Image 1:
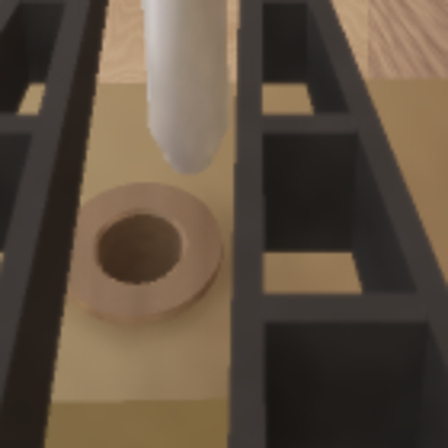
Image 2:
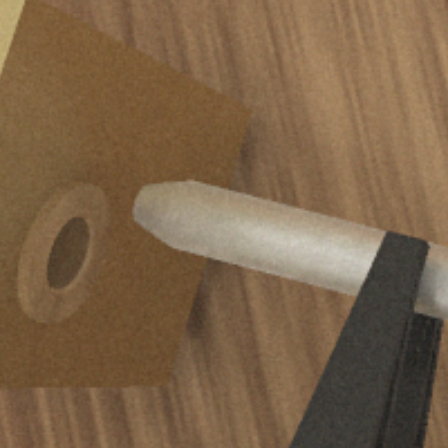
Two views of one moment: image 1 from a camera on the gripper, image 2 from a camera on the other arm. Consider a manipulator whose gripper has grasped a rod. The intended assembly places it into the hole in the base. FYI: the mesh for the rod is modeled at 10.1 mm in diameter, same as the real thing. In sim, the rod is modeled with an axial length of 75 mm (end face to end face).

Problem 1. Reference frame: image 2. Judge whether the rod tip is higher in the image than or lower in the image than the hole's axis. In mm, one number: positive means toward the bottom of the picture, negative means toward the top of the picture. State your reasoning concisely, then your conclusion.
Tip at (143, 203), hole at (71, 254)
Gap along the axis ≈ 4.9 mm
Pushed straight in, it lands at (111, 195)
Its miss has a component of 67.0 px toward the top of the picture
Scale that way ≈ 7.04 px/mm
Offset = 67.0 / 7.04 = 9.5 mm
=> -9.5

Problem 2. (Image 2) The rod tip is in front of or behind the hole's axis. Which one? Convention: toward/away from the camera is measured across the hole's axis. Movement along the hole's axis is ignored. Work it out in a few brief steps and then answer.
Image 2: tip at (143, 203), hole at (71, 254)
Image 1: tip at (190, 157), hole at (139, 245)
Let g be the gap along the axis, d the offset away from image 2's camera, and s the offset downward in image 2
s ≈ -9.5 mm
In image 2 it looks 7.0 mm out along the axis: 0.89 g + 0.45 d + 0.01 s = 7.0
In image 1 it looks 7.1 mm across the axis (right is positive): 0.99 d - 0.12 s = 7.1
Solving: g = 4.9 mm, d = 6.0 mm
=> behind

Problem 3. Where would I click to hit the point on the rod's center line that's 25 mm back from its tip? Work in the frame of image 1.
(184, 2)

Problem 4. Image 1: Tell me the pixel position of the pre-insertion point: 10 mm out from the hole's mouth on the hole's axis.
(136, 185)

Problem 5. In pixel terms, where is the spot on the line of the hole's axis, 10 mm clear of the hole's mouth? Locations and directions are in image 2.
(138, 271)

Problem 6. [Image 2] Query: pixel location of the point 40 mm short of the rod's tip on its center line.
(404, 272)

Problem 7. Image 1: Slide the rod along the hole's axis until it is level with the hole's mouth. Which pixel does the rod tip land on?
(191, 185)
